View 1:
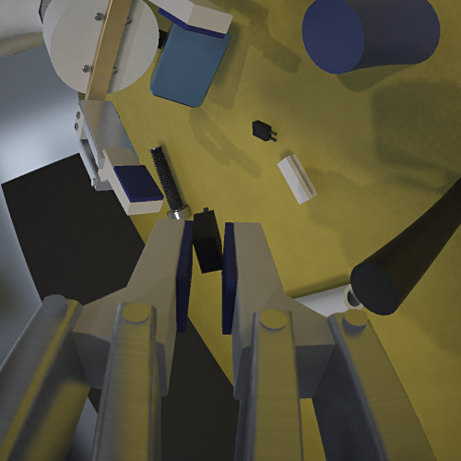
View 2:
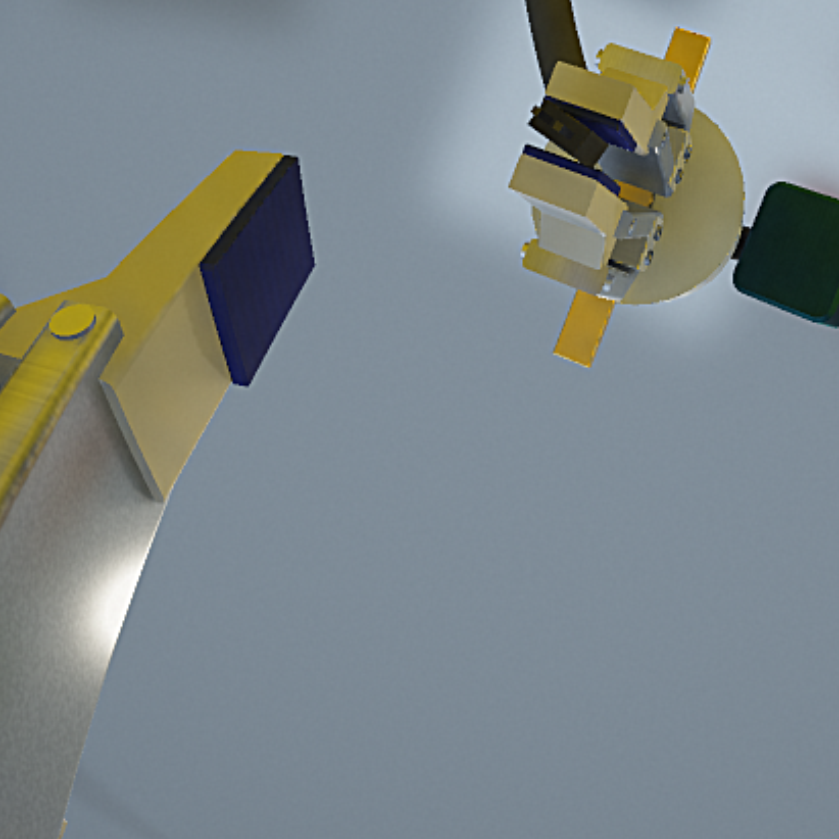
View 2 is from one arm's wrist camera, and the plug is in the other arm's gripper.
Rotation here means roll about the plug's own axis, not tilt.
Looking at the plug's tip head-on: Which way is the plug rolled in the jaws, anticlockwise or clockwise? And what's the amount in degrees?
15.7° clockwise
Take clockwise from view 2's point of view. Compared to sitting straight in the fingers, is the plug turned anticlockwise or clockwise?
Clockwise
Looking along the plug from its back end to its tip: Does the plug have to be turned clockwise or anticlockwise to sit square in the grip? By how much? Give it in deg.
15.7° clockwise
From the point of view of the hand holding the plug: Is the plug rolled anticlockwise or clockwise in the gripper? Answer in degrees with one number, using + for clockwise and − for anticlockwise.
-15.7
